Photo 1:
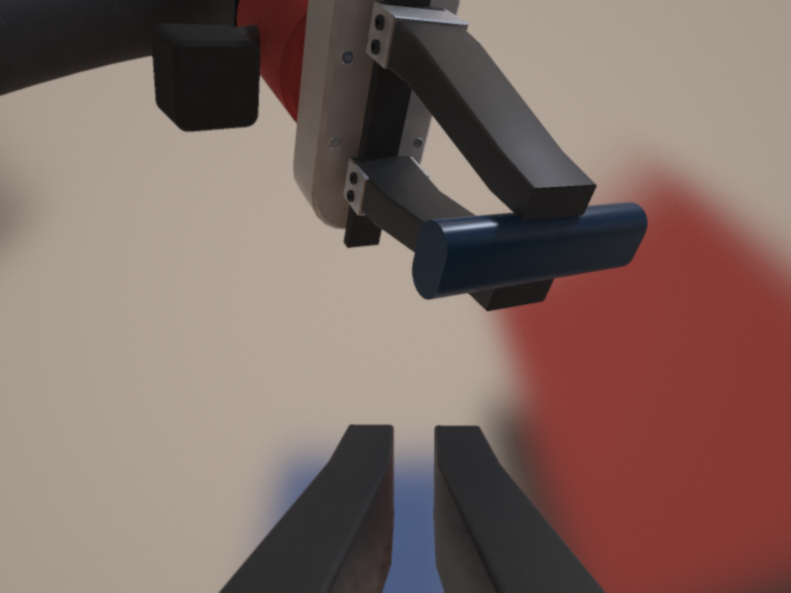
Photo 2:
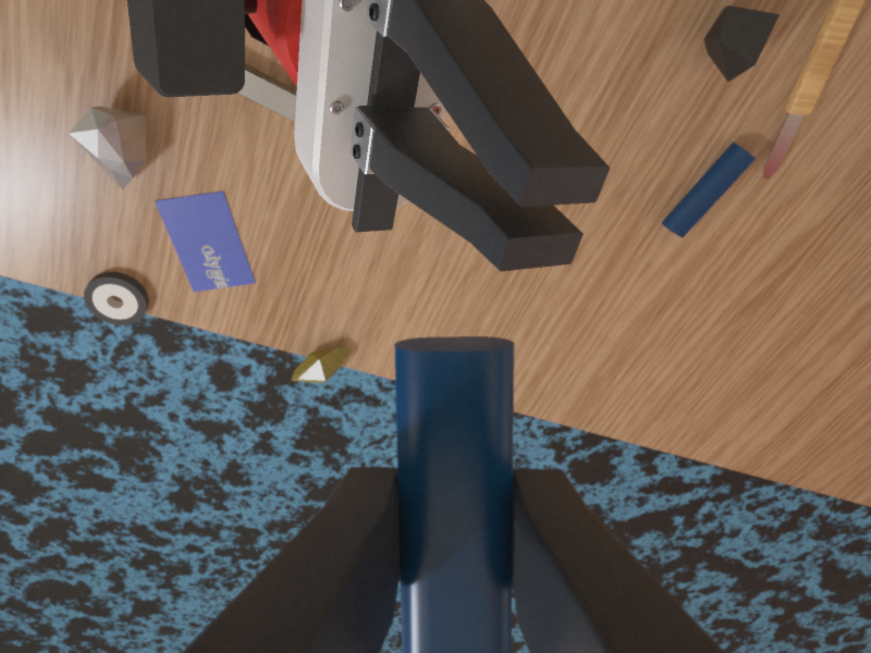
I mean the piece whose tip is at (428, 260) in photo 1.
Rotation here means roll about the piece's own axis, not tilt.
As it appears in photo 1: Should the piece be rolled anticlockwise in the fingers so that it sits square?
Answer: no

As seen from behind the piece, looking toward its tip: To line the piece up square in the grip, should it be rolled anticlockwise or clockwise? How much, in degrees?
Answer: anticlockwise, 3°

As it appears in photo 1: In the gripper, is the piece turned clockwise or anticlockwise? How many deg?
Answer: anticlockwise, 3°

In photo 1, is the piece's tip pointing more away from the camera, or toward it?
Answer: toward
